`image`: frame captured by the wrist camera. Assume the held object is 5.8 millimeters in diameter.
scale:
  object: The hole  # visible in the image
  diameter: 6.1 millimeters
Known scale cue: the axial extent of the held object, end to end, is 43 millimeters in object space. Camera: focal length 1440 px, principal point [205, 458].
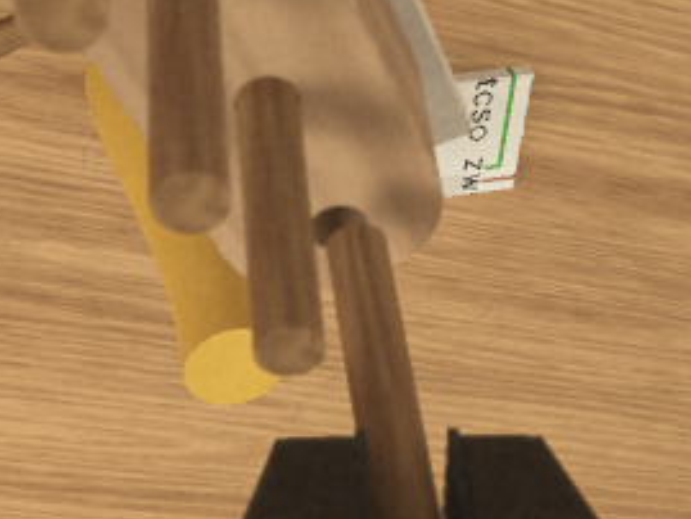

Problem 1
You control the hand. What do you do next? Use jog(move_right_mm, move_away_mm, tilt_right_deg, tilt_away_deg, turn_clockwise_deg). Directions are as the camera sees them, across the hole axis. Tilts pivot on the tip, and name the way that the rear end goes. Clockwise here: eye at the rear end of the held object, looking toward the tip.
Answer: jog(-1.5, 3.9, -2, -2, 0)

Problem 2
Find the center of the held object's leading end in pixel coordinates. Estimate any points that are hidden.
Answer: [356, 245]

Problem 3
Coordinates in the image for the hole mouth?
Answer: [338, 227]

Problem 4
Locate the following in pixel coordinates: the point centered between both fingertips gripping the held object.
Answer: [404, 469]

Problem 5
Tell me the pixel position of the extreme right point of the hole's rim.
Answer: [368, 223]

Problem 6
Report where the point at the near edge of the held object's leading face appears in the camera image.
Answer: [353, 224]

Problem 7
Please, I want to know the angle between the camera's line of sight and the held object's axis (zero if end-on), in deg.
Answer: 47

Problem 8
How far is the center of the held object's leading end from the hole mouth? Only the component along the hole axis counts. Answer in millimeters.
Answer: 7 mm

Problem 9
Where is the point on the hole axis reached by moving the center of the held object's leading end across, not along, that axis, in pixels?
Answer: [344, 275]

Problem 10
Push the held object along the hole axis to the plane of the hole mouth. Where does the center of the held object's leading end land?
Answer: [349, 197]
